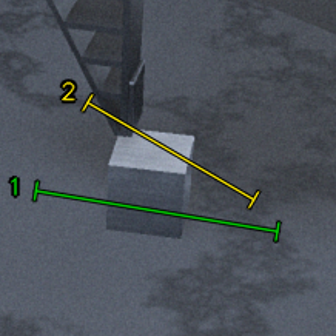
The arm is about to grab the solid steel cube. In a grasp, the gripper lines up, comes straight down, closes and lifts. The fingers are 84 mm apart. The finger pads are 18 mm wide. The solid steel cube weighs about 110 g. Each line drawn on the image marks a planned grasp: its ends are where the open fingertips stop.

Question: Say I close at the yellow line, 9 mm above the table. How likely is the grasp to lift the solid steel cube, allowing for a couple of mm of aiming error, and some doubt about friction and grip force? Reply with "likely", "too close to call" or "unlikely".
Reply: unlikely
